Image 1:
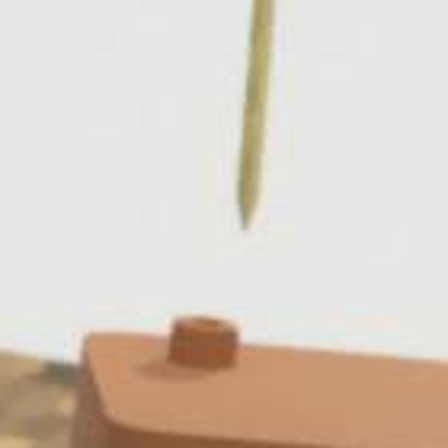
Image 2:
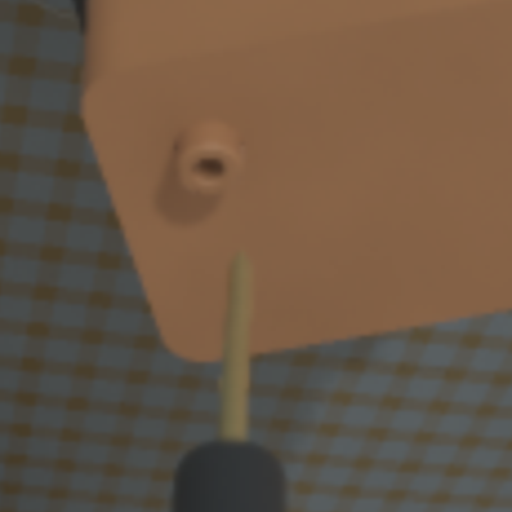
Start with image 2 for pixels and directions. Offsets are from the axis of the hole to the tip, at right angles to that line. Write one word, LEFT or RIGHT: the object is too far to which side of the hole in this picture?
RIGHT
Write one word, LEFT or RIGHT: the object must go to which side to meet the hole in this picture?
LEFT
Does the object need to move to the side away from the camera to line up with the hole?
No
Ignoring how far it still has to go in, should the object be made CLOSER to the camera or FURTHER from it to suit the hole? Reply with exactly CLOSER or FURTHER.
CLOSER
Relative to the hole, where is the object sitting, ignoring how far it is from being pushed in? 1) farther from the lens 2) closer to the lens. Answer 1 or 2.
1
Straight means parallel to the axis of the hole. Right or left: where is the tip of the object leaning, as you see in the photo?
right
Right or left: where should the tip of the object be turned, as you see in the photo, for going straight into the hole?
left
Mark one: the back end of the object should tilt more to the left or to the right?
right
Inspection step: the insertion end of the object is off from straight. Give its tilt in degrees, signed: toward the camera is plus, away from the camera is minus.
-16°
